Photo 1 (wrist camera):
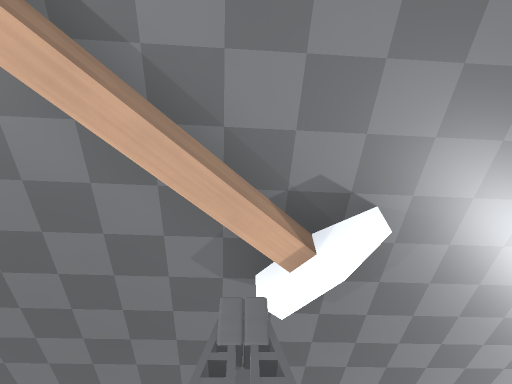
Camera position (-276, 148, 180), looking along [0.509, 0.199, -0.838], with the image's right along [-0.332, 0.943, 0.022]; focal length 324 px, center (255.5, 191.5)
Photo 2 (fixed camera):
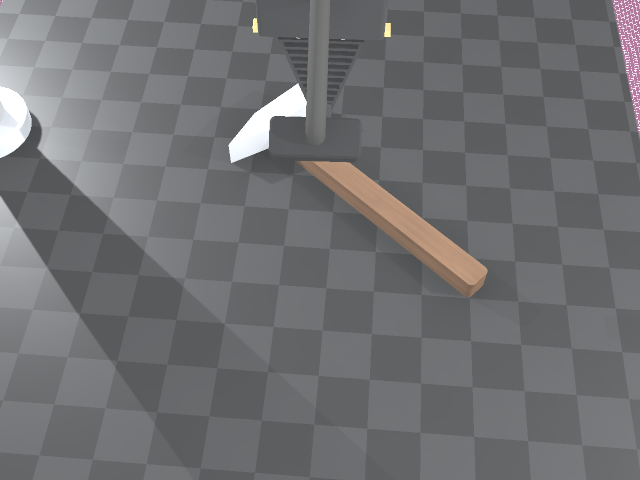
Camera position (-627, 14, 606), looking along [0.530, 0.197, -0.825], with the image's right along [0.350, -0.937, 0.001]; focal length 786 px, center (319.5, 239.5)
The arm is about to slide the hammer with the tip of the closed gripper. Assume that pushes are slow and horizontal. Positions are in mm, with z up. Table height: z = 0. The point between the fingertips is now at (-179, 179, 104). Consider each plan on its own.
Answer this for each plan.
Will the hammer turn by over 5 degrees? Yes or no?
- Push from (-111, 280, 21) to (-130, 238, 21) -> No
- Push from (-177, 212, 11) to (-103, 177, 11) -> Yes
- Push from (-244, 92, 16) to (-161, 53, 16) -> Yes
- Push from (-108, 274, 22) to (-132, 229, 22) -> No
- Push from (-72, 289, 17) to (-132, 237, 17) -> No
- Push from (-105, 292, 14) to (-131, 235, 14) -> No
